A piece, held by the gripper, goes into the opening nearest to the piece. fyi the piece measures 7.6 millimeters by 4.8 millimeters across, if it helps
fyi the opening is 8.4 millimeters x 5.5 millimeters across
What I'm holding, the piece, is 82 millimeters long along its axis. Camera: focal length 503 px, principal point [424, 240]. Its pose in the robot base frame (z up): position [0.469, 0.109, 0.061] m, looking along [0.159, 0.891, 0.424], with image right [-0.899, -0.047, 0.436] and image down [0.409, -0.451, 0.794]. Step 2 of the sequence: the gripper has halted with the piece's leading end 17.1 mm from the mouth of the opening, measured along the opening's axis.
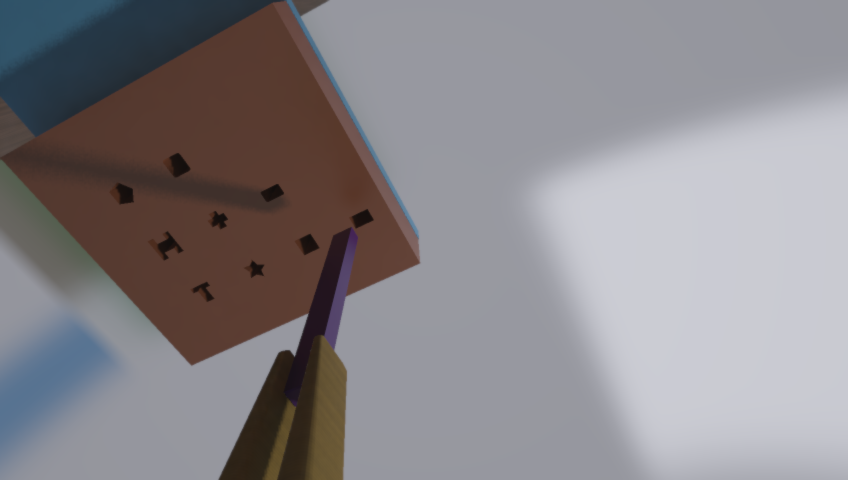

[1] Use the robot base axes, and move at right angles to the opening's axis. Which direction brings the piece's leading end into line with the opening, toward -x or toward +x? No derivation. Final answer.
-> -x
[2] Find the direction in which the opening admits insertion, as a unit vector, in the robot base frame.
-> [0.00, 1.00, 0.00]
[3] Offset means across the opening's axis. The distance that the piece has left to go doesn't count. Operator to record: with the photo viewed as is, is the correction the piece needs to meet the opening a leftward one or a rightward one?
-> Rightward
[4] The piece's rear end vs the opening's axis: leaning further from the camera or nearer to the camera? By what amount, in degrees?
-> 1 degree nearer
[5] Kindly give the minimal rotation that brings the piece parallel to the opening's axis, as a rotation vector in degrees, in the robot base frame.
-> [-2, 0, -1]
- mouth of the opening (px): [361, 218]
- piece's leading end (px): [345, 235]
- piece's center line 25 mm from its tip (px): [337, 269]
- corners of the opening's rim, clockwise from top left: [348, 217], [367, 208], [374, 220], [355, 228]
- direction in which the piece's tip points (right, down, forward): [-0.03, -0.43, 0.90]
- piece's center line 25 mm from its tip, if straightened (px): [338, 270]
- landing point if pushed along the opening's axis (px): [349, 216]
